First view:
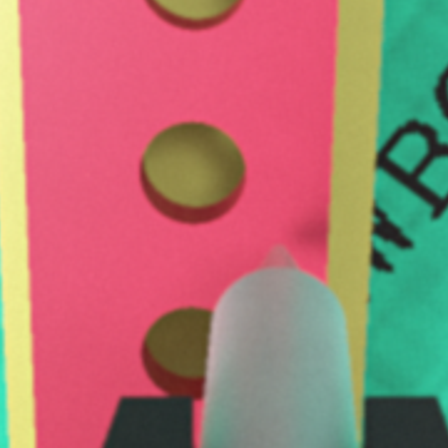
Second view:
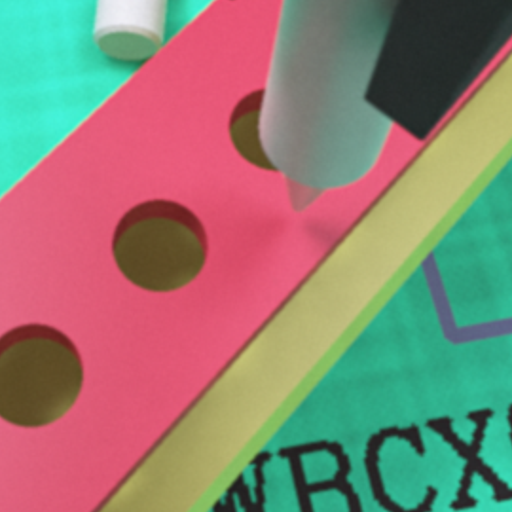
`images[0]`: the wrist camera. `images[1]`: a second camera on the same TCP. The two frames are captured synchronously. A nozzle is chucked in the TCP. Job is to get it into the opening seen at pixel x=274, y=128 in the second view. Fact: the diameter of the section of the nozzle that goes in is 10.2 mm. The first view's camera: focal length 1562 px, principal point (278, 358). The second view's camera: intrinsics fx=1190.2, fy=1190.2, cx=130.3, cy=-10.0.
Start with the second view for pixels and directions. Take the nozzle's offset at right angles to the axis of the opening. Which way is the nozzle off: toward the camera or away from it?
Toward the camera, 11.3 mm.
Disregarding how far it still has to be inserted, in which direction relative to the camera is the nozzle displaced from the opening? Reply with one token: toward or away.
toward
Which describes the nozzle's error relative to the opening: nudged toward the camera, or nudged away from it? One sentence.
It's nudged toward the camera.
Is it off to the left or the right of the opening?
right
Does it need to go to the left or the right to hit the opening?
left
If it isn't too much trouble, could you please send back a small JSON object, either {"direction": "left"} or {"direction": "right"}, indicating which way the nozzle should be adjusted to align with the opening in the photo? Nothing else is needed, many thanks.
{"direction": "left"}
